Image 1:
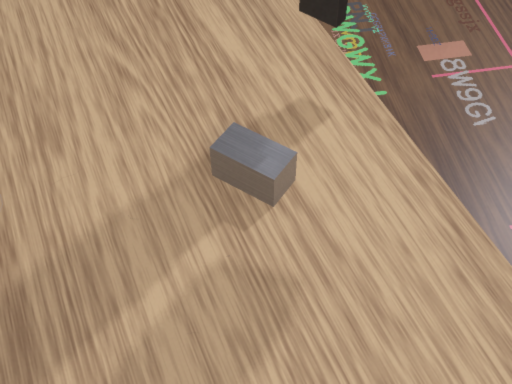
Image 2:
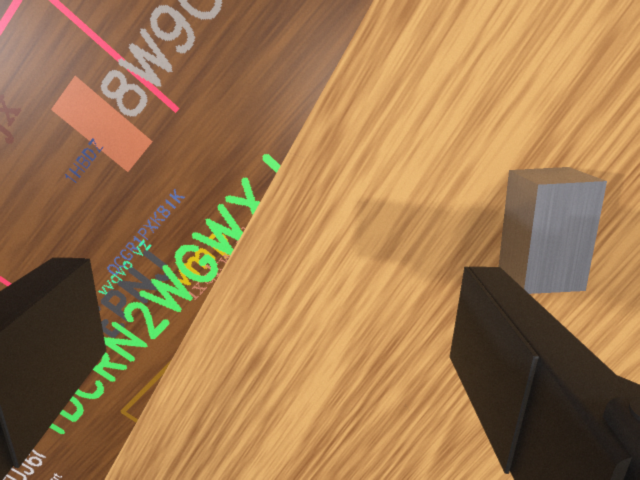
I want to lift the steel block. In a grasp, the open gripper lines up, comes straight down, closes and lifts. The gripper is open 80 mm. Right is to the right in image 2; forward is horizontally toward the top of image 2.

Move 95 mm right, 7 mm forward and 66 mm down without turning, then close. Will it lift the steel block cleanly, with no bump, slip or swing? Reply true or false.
true

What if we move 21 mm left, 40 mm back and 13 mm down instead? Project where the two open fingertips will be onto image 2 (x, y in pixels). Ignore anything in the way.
(73, 409) and (355, 413)

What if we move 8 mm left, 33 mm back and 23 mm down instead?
(128, 364) and (393, 368)
